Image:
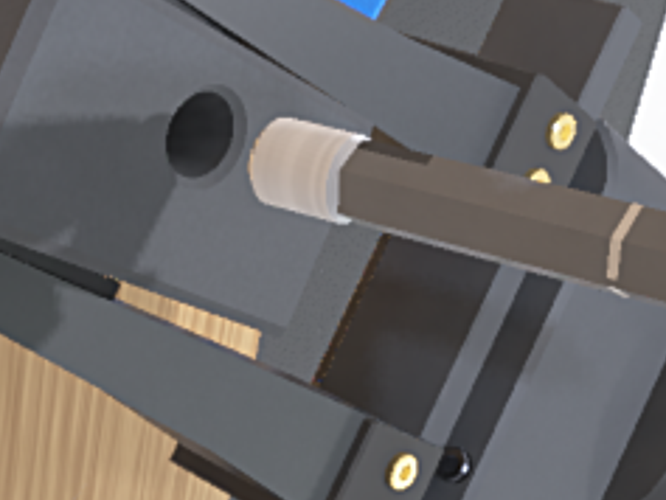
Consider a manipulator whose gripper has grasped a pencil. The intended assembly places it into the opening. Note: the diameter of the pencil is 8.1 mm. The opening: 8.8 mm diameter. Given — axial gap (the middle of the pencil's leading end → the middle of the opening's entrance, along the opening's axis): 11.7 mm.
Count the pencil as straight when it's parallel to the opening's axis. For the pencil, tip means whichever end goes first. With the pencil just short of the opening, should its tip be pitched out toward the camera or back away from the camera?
Back away from the camera

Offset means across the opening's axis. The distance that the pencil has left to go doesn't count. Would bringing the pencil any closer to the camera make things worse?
Yes

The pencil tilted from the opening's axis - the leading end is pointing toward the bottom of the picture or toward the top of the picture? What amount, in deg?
Down, 5 deg

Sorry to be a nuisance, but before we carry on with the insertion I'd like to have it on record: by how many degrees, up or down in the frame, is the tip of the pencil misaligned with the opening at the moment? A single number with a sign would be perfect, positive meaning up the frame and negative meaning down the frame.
-5°
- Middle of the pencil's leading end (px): (269, 158)
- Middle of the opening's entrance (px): (206, 137)
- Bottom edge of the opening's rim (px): (190, 179)
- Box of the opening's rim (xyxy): [172, 93, 240, 180]
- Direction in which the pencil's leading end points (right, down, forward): [-0.85, -0.24, 0.47]
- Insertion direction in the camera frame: [-0.75, -0.31, 0.59]
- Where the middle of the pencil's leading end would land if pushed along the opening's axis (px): (184, 126)
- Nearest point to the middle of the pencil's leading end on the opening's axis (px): (291, 170)
